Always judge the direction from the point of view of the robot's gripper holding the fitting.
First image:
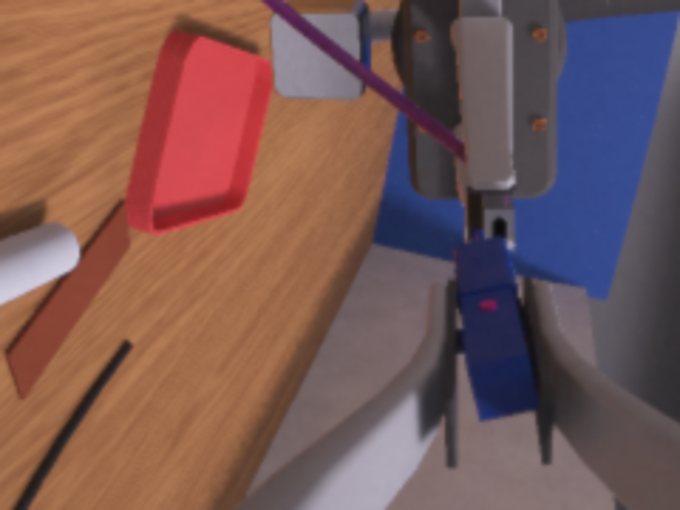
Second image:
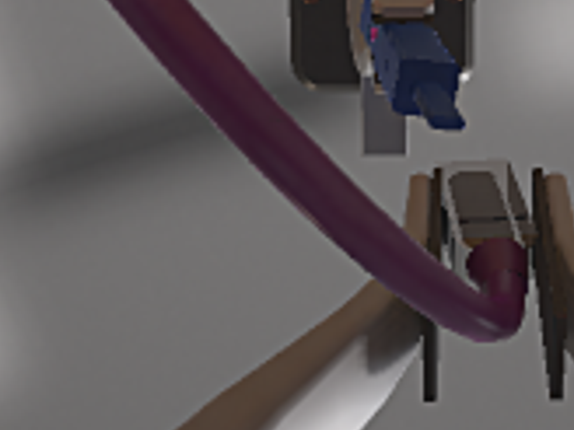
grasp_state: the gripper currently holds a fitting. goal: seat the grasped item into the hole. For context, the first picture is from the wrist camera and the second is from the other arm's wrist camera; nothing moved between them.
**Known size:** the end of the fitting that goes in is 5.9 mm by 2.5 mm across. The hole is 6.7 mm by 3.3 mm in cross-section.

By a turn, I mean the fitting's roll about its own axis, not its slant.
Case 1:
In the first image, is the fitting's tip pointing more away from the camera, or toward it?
Away
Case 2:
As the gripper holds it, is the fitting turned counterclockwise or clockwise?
Counterclockwise
